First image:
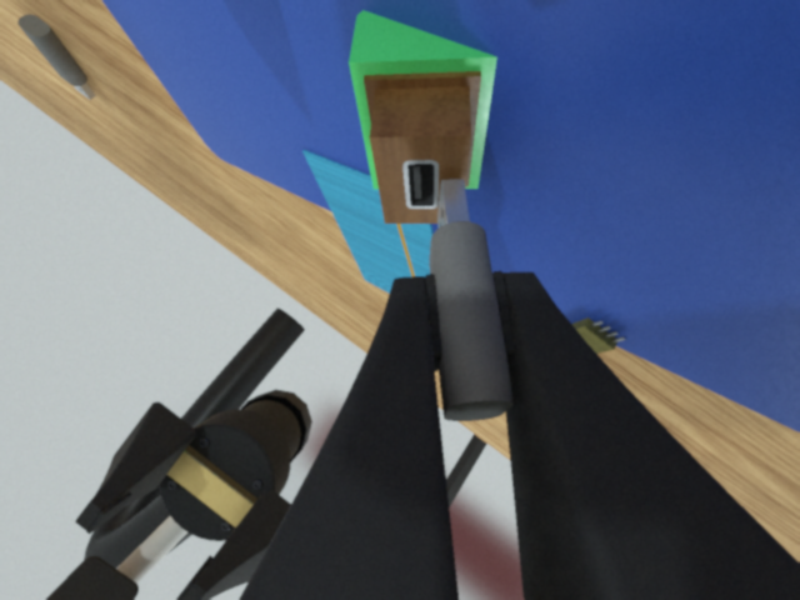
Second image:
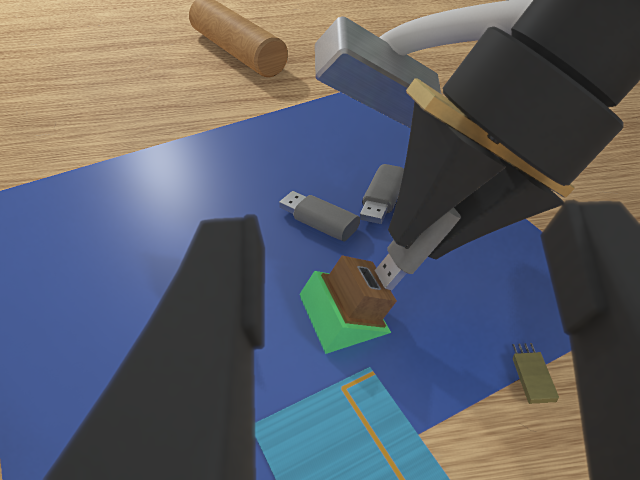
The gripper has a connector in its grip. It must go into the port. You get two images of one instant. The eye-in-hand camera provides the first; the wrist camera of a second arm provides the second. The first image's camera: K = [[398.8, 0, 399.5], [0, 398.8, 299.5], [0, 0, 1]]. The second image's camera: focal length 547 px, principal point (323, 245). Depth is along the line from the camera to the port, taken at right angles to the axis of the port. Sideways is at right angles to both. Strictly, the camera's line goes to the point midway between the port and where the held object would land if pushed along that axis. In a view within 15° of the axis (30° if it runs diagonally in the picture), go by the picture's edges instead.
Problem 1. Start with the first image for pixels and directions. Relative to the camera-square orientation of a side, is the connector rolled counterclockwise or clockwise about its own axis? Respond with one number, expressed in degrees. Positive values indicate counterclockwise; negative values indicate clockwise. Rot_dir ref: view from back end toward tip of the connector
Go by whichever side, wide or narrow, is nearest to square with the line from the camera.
-10
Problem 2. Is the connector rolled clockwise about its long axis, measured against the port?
Yes
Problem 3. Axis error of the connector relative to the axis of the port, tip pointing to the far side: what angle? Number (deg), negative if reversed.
0
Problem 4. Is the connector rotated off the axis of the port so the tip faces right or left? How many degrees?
6° left
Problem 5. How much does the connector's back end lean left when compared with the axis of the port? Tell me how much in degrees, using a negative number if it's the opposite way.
-6
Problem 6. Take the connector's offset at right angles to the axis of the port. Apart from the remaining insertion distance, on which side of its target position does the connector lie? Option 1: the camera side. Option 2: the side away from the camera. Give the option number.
2
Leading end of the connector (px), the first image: (449, 199)
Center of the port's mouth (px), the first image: (421, 186)
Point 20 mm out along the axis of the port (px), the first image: (418, 269)
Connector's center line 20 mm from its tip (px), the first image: (460, 282)
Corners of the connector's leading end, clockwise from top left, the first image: (441, 179), (464, 178), (457, 216), (437, 217)
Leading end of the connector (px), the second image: (382, 280)
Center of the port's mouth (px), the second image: (368, 277)
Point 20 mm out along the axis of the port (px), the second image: (393, 243)
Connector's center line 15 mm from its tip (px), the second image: (403, 255)
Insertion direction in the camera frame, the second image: [-0.48, 0.75, 0.46]
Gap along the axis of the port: 1.5 mm
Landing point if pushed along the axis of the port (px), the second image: (381, 283)
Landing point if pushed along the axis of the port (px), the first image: (449, 193)
